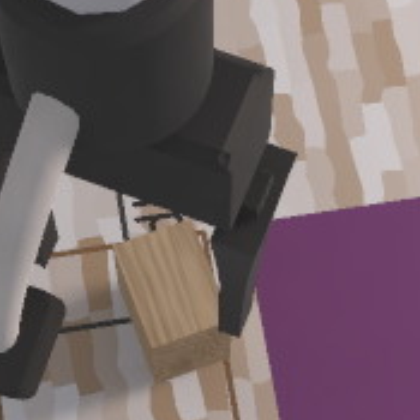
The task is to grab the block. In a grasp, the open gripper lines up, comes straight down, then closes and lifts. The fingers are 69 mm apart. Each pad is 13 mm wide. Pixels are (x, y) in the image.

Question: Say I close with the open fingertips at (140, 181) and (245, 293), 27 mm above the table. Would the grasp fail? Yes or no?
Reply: Yes
